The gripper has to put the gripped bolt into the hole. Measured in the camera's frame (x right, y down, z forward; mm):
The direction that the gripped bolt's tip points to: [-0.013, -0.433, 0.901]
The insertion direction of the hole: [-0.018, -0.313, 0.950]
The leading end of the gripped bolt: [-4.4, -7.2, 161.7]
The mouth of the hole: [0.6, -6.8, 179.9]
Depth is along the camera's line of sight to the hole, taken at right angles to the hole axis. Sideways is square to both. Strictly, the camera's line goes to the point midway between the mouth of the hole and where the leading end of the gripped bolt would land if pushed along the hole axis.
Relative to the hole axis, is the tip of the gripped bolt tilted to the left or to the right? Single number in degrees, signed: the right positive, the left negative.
0
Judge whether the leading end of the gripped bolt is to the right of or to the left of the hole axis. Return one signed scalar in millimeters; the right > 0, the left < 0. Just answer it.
-5
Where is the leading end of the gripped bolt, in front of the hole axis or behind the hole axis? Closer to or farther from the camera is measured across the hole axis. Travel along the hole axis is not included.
In front
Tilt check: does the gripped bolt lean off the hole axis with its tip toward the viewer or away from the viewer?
Toward
